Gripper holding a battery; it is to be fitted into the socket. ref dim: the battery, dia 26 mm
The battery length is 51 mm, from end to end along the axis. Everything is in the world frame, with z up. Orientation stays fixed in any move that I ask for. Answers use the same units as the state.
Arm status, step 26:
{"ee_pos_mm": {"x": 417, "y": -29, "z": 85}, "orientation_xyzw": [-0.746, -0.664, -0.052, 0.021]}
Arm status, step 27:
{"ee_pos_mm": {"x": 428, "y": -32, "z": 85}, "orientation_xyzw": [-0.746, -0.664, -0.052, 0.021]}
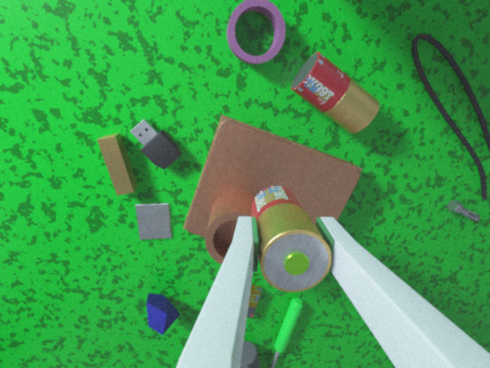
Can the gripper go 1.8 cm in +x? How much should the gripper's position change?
{"x": 18, "y": 0, "z": 0}
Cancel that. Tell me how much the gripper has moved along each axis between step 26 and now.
{"x": 11, "y": -3, "z": 0}
